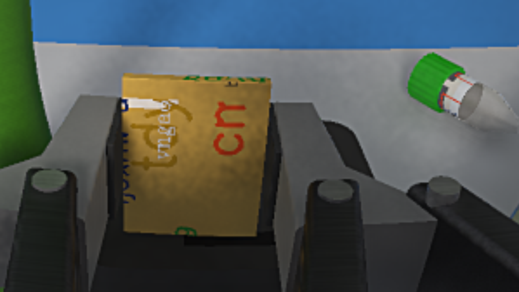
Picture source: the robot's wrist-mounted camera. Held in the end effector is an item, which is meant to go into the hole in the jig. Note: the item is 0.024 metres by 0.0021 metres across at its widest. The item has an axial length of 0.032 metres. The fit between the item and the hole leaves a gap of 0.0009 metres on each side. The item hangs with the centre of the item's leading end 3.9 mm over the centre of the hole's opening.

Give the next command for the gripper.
Swing the item's back end 4° towards the camera, pivoting on its bottom. Roll it 3° counterclockwise, as seen from its back end. Shift the item 11.6 mm right and 3.8 mm away from the camera. Then slide it straight in.
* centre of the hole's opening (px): (251, 238)
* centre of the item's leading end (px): (190, 232)
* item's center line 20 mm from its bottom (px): (194, 141)
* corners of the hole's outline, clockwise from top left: (183, 232), (315, 229), (318, 243), (183, 246)
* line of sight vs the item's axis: 51°
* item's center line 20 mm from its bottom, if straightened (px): (195, 146)
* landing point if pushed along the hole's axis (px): (188, 246)
